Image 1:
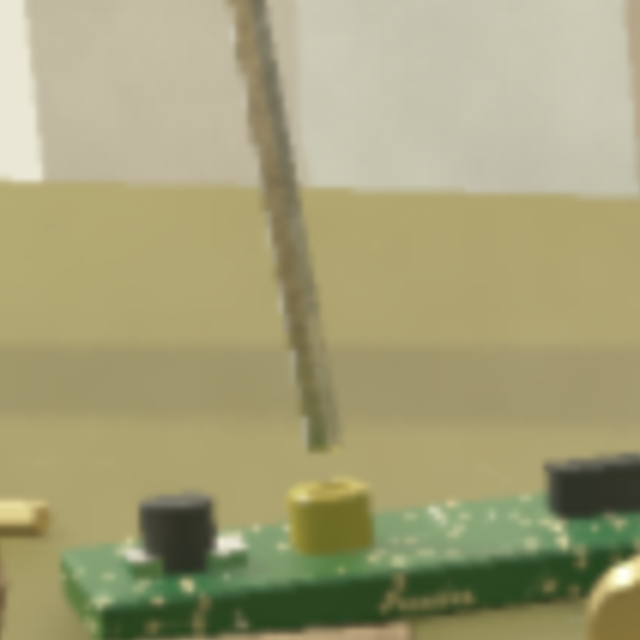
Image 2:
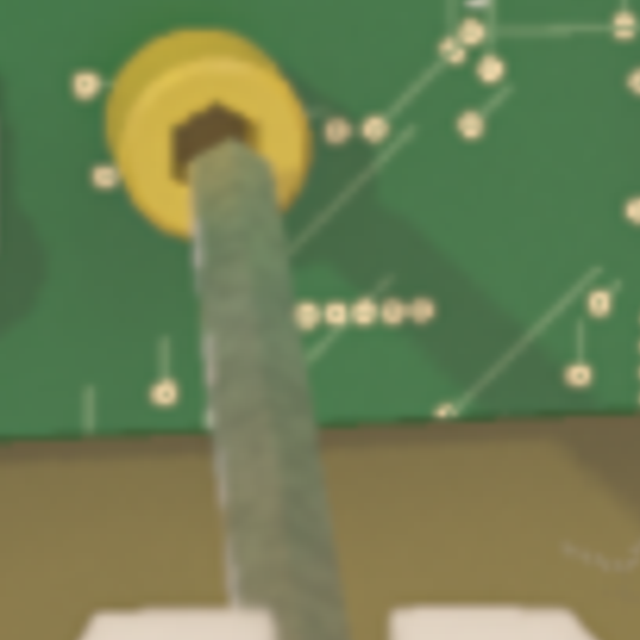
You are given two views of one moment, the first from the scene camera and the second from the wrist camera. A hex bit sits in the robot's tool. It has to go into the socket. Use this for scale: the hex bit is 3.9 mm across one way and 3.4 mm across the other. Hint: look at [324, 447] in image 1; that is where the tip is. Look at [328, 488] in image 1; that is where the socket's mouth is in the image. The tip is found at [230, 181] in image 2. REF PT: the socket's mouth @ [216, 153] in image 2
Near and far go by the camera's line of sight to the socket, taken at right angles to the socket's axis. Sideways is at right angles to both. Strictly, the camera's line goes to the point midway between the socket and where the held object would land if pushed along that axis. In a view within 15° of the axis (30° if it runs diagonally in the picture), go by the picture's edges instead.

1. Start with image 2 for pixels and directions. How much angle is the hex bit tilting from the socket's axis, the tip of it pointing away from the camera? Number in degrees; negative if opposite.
-2

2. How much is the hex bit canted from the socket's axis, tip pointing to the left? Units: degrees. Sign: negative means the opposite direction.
-7

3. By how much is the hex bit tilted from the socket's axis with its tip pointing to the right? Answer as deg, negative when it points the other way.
7

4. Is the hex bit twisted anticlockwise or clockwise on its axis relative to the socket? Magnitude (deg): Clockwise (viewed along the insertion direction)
0 deg
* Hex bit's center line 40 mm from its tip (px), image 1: [253, 40]
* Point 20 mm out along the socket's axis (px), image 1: [309, 282]
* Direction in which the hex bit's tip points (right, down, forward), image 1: [0.13, 0.93, 0.35]
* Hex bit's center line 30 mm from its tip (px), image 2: [272, 492]
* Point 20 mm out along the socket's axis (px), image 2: [292, 293]
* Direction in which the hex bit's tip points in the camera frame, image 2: [0.00, -0.33, 0.94]
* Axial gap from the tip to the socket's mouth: 4 mm
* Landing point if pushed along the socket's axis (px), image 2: [216, 155]
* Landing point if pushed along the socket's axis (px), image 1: [328, 488]
